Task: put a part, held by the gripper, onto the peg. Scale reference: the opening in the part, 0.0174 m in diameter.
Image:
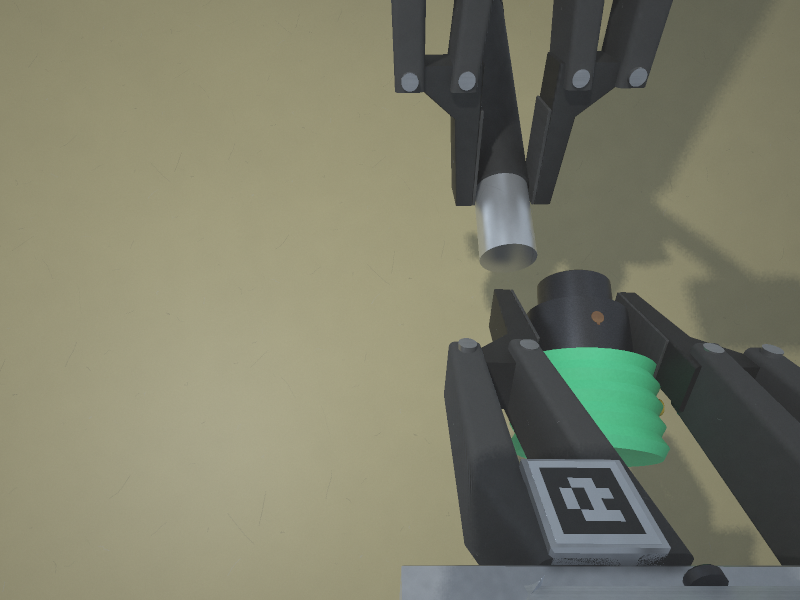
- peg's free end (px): (508, 259)
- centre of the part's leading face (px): (572, 286)
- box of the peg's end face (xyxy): [479, 243, 537, 272]
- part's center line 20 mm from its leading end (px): (577, 343)
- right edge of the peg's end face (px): (537, 254)
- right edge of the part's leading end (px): (610, 283)
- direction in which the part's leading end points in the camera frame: [0.10, -0.90, 0.43]
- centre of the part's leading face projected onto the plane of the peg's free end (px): (571, 279)
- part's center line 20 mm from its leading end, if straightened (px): (583, 344)

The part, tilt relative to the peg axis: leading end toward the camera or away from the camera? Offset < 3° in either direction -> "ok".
ok

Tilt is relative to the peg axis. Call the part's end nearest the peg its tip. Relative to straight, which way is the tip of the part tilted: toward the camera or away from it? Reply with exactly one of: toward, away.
away

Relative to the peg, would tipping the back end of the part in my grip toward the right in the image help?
Yes

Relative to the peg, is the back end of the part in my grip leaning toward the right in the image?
No

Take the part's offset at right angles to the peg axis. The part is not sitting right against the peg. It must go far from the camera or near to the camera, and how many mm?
Near to the camera, by 20.3 mm.

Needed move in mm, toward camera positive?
20.3 mm
